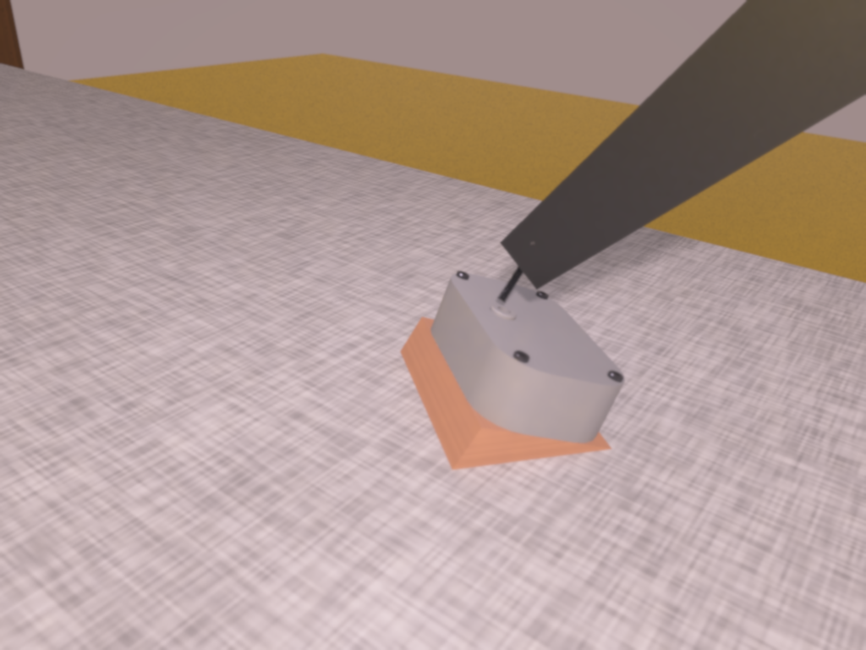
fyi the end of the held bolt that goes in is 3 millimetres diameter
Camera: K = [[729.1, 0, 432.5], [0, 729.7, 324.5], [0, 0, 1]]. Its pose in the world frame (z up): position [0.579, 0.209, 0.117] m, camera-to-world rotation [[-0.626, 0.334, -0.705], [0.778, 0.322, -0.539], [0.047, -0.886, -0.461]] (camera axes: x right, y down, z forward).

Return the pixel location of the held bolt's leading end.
(501, 300)

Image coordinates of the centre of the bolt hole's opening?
(504, 309)

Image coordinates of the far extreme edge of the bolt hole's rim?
(505, 307)

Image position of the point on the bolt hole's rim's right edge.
(510, 312)

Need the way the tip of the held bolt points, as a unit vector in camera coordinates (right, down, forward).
[-0.53, 0.84, 0.13]

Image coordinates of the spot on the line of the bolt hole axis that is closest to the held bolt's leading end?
(506, 304)

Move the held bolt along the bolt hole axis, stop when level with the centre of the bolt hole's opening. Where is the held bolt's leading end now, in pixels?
(498, 305)

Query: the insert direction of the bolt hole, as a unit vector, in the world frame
[0.24, -0.18, -0.95]

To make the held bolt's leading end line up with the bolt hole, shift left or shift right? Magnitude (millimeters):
Right, 1.9 mm

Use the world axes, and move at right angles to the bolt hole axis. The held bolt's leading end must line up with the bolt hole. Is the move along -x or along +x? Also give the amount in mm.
+x, 0.7 mm

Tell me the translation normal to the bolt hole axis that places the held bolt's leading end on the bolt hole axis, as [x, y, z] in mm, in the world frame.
[0.7, 2.4, -0.3]

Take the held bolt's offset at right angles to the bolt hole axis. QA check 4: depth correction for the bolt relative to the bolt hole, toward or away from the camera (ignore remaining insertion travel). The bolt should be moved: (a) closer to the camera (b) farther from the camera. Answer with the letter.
a

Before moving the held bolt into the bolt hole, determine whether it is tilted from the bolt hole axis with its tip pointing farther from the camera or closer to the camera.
Closer

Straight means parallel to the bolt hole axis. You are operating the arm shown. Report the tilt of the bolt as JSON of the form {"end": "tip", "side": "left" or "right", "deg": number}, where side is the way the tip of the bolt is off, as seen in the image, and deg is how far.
{"end": "tip", "side": "left", "deg": 10}

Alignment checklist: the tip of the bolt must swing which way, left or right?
right
